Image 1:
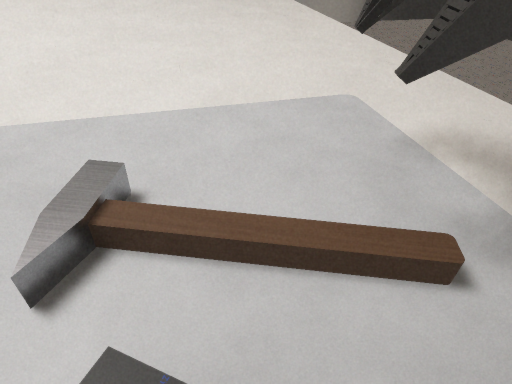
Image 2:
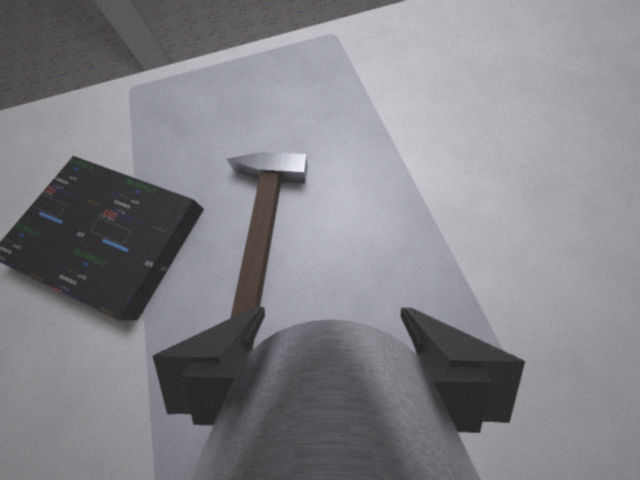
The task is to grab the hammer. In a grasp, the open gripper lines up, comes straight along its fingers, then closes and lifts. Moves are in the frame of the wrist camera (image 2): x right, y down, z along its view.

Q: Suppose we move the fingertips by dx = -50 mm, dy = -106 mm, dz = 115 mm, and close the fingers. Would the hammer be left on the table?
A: No.

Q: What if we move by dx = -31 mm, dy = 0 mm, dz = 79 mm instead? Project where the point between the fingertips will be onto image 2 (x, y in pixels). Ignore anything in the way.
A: (292, 285)

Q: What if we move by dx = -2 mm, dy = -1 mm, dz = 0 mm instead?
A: (329, 309)

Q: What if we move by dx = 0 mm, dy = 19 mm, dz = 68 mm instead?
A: (327, 310)
